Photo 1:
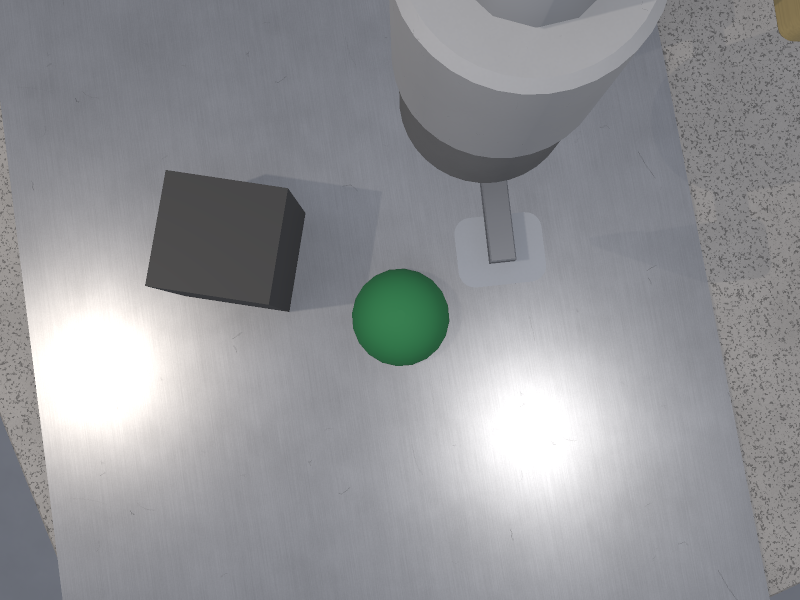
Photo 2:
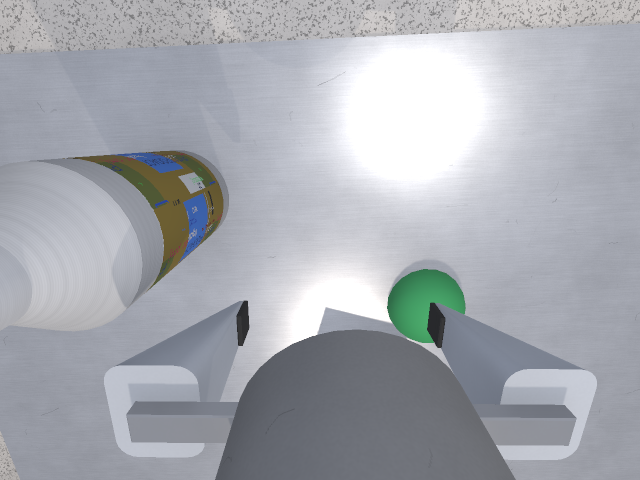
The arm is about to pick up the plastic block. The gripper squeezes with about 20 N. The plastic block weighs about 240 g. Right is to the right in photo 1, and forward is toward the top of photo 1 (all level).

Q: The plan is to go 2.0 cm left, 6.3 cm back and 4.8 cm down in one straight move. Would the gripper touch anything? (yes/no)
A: no
